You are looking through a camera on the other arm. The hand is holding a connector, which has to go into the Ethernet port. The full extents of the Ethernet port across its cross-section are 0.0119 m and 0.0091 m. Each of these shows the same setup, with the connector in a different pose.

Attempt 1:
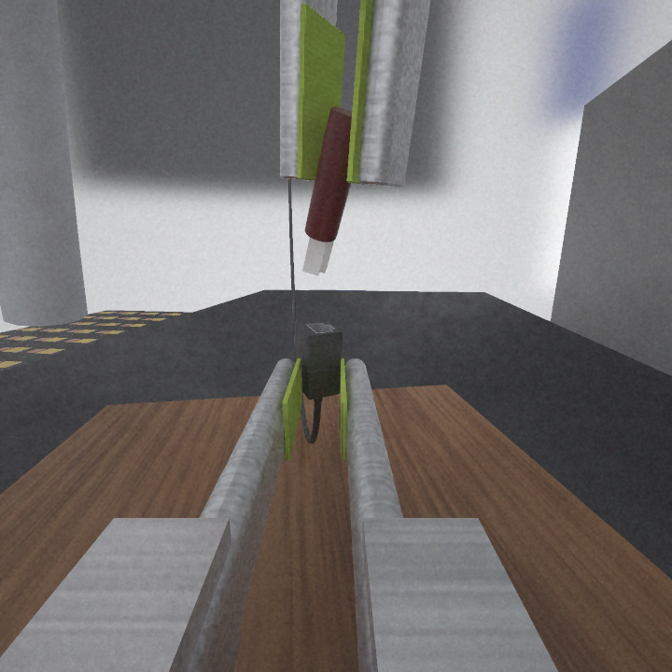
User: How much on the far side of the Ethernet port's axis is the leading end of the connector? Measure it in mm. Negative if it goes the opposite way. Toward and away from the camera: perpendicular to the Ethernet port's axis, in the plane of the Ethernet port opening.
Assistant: -3.2
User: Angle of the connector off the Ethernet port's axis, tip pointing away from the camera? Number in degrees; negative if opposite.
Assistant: 21
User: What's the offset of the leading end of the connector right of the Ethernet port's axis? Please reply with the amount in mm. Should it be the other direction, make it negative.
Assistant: -3.1
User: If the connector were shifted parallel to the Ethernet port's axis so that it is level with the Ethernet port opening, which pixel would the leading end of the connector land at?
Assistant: [312, 330]
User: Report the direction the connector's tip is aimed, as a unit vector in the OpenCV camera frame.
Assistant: [-0.25, 0.74, 0.62]

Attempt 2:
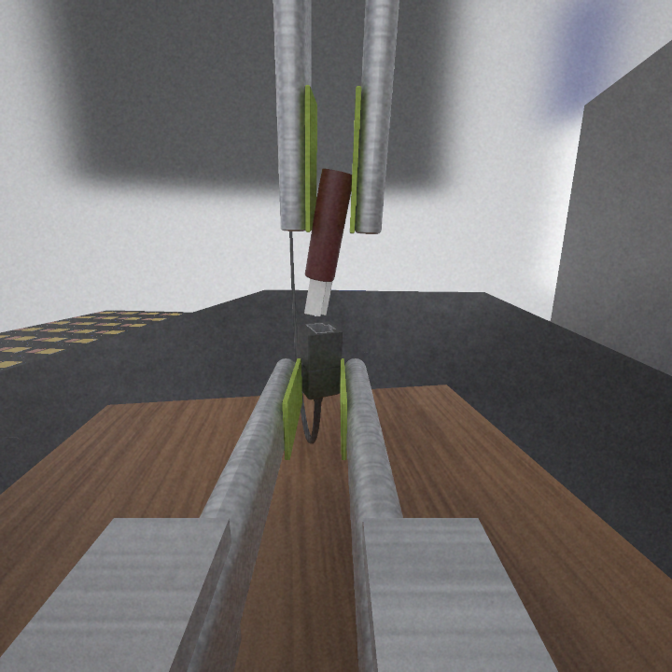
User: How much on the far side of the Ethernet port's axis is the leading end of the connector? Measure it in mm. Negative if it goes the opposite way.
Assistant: -3.4
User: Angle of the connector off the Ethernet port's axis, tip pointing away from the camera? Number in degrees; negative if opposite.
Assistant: 2
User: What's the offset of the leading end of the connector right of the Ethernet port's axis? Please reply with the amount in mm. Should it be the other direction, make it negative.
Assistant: -2.6
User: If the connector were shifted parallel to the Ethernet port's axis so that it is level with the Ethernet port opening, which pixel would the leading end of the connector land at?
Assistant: [313, 330]
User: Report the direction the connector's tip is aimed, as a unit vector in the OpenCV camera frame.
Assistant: [-0.19, 0.92, 0.35]

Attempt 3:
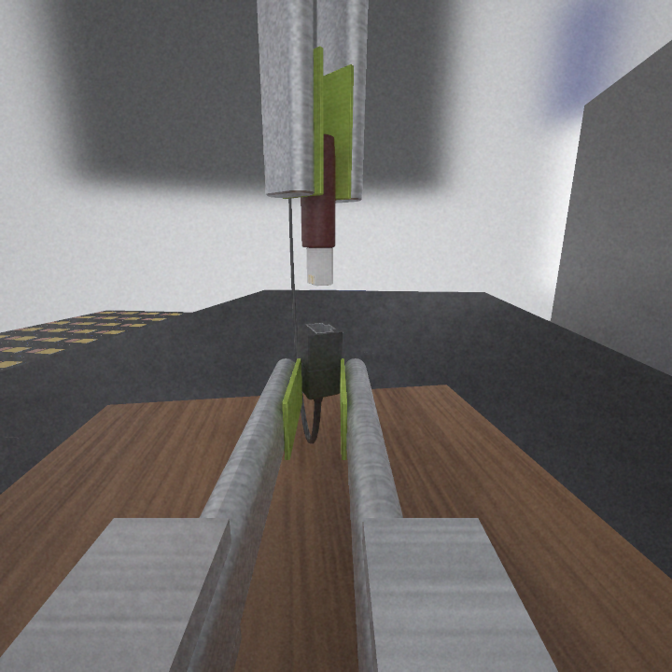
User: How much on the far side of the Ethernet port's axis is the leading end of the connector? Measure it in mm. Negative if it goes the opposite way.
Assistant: -1.4
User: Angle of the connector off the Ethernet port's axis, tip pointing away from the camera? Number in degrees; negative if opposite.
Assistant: -4
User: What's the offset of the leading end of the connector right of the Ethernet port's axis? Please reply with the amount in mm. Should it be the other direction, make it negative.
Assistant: -0.6
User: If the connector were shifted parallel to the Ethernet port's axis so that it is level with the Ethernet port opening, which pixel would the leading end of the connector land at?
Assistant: [318, 328]
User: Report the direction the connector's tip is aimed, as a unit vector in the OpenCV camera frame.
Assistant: [0.00, 0.96, 0.26]

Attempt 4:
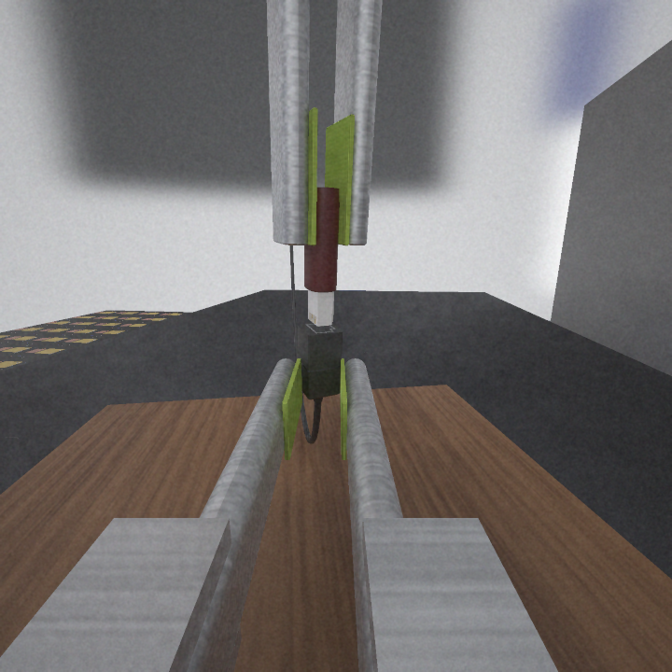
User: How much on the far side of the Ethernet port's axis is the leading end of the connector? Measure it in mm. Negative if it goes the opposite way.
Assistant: 0.0
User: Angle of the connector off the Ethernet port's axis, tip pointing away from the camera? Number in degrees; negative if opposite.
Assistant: 0
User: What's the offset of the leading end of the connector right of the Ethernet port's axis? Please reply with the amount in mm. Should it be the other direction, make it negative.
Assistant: 0.0
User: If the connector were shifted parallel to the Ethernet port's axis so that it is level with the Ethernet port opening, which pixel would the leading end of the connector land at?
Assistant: [319, 328]
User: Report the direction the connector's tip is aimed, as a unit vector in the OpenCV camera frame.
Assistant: [-0.03, 0.94, 0.33]

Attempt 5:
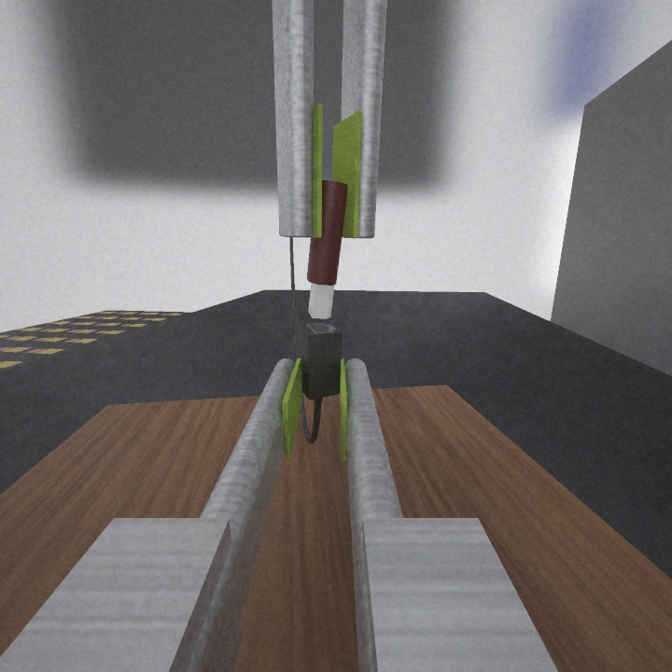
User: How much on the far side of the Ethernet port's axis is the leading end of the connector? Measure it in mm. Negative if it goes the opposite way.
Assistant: 1.8
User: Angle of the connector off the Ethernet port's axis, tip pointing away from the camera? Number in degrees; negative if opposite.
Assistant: -3
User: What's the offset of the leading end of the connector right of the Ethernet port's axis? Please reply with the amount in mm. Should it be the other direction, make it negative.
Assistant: -1.0
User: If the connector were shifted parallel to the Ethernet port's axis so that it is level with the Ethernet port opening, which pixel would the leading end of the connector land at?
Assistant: [317, 326]
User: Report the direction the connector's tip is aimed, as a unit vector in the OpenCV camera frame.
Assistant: [-0.12, 0.95, 0.28]
